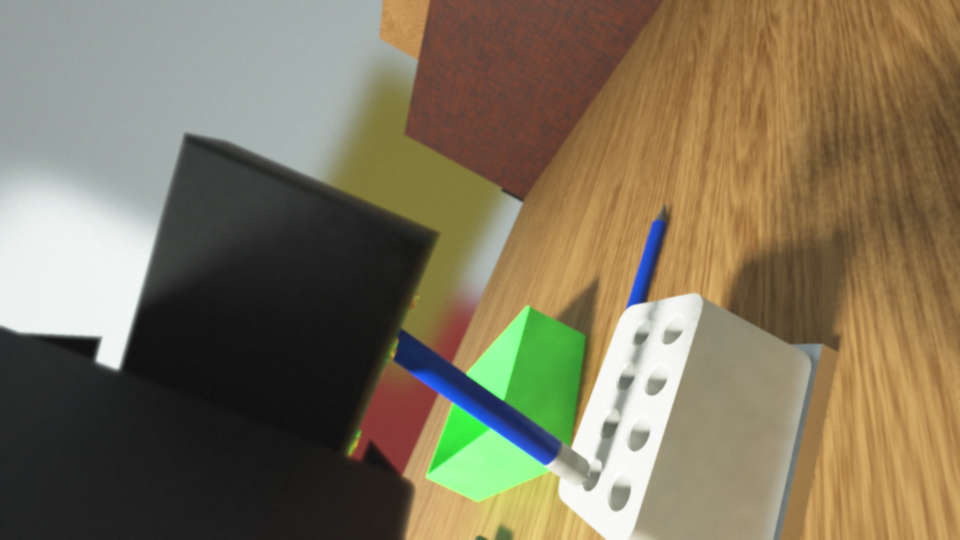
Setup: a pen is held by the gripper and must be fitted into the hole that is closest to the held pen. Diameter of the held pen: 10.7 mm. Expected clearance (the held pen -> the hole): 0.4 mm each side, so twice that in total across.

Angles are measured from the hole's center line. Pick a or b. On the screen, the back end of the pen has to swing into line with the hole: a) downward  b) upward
a
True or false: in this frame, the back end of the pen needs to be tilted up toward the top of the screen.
False
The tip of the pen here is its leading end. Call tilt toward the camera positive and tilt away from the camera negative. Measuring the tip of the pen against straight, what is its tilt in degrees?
-4°
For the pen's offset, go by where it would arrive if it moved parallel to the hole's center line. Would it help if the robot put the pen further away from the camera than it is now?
Yes
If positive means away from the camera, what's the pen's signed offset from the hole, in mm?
-2.8 mm
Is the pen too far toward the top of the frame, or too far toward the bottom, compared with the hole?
Too far toward the bottom
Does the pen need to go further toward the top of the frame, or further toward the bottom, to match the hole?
Further toward the top
